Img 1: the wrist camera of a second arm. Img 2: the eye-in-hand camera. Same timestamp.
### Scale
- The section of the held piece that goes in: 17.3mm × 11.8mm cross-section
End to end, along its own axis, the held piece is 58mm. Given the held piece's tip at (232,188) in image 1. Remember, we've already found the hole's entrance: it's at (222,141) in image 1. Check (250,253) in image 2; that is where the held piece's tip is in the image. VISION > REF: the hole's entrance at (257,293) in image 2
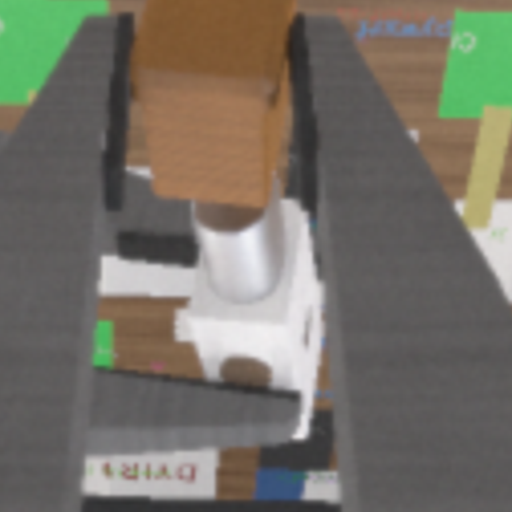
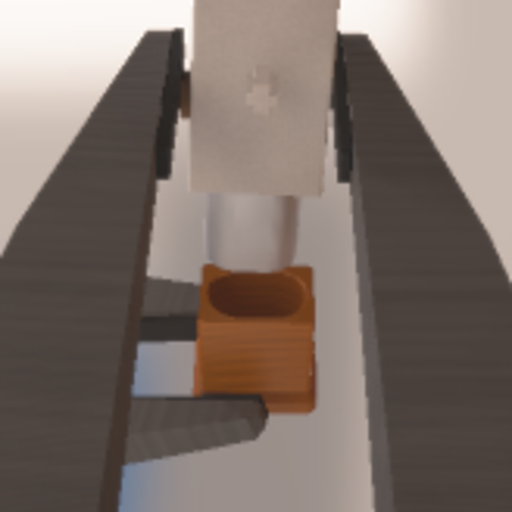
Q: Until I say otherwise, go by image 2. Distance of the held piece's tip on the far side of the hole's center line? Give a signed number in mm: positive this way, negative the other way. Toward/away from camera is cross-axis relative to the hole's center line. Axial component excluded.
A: 1.3
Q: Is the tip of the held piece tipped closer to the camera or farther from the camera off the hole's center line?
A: closer
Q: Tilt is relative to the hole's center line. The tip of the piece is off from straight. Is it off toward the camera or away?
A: toward
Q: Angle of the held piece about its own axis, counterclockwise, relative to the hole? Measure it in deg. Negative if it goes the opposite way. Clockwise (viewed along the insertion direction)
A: 0
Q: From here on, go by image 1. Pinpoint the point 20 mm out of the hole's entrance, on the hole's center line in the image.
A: (228,223)
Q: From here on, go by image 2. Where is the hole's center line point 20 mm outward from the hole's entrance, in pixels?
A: (259,213)
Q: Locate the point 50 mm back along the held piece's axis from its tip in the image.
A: (264,12)
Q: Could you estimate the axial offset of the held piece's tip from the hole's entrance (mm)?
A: 9.0 mm
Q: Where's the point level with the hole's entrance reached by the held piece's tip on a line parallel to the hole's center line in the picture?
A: (249,288)
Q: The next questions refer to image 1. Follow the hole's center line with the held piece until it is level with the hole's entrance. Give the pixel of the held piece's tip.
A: (230,150)
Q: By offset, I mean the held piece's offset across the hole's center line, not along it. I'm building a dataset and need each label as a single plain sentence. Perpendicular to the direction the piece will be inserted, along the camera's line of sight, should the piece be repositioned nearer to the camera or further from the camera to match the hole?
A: It should be repositioned further from the camera.
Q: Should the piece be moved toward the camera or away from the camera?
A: away from the camera
